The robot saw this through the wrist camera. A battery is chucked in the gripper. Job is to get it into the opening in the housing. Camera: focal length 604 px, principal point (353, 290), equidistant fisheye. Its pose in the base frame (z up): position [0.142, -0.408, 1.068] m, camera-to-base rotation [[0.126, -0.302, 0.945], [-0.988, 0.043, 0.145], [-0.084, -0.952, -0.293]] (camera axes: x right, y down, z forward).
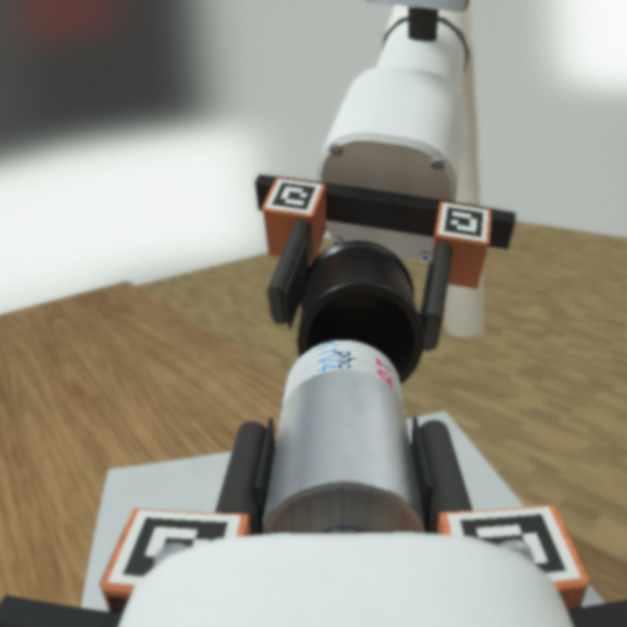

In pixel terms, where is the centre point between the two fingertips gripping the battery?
(343, 456)
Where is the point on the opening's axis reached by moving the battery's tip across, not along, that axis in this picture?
(364, 390)
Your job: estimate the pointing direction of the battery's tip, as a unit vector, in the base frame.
[0.99, 0.14, 0.04]
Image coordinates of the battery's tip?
(343, 392)
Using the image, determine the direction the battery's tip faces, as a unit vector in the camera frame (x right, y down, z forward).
[-0.02, -0.34, 0.94]
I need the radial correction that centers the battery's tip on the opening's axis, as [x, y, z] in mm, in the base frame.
[0.7, -4.8, -0.1]
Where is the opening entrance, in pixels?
(360, 343)
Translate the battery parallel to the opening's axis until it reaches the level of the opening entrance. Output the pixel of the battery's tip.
(342, 344)
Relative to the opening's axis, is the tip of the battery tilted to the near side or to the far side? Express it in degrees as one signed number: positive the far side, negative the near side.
-0.9
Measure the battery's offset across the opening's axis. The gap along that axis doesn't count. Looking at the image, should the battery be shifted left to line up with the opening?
No
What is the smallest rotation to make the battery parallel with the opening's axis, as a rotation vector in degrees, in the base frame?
[0, 1, 0]
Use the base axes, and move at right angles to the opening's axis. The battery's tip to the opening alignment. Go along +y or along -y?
-y
